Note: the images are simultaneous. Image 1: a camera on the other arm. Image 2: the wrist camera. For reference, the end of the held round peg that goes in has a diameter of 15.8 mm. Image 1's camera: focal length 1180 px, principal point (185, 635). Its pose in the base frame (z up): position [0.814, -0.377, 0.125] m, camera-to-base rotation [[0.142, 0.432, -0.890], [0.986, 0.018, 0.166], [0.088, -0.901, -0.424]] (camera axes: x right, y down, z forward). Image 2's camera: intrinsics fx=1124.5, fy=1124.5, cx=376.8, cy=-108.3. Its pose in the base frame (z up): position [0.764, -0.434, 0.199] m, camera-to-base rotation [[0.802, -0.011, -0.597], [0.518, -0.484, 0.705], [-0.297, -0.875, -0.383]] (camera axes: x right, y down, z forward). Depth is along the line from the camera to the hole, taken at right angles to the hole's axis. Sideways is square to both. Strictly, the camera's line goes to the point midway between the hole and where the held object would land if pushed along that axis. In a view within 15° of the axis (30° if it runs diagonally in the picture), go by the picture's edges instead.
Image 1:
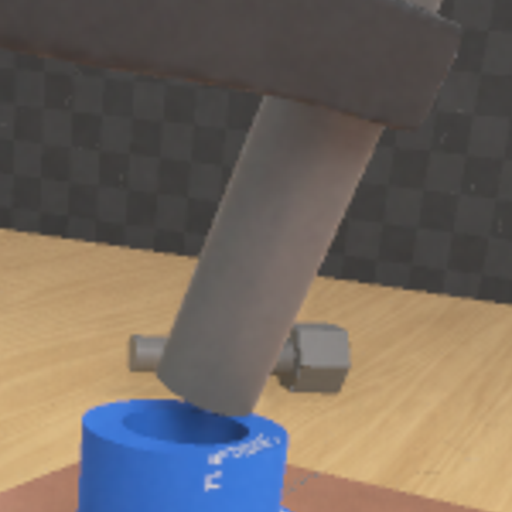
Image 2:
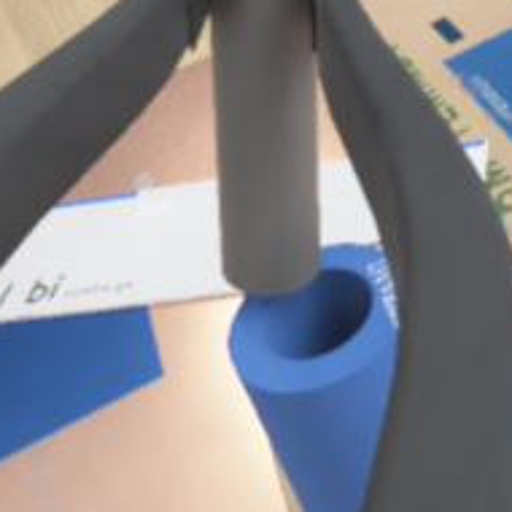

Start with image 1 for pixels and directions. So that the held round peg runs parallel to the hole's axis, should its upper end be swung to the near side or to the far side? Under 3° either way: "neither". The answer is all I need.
far side

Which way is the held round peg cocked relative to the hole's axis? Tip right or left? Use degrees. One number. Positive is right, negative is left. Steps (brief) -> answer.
Tip at (204, 388)
30 mm back along its center line: (289, 192)
If it were straight, that would be at (225, 171)
The difference has a component of 64.3 px right
At about 7.36 px/mm, that's 64.3 / 7.36 = 8.7 mm
Its upper end leans asin(8.7 / 30) = 17° that way, so its tip points left
So: -17

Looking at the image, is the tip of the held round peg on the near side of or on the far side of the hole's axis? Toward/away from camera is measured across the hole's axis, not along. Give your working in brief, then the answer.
Image 1: tip at (204, 388), hole at (185, 426)
Image 2: tip at (271, 264), hole at (316, 312)
Let g be the gap along the axis, d the offset away from image 1's camera, and s the offset to the right in image 1
s ≈ 2.2 mm
In image 1 it looks 5.7 mm out along the axis: 0.97 g + 0.26 d = 5.7
In image 2 it looks -3.6 mm across the axis (right is positive): -0.46 d + 0.89 s = -3.6
Solving: g = 2.6 mm, d = 12.1 mm
So: far side
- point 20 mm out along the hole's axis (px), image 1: (199, 278)
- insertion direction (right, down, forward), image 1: [-0.09, 0.90, 0.42]
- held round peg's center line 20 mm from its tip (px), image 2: (267, 152)
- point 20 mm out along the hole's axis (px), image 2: (272, 210)
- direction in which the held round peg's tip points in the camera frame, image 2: [0.00, 0.96, 0.28]
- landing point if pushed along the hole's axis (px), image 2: (276, 277)
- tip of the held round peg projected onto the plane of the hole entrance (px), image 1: (203, 406)

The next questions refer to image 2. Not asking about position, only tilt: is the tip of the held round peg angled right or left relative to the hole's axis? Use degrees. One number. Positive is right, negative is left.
-19

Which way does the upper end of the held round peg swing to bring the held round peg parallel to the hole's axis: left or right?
left
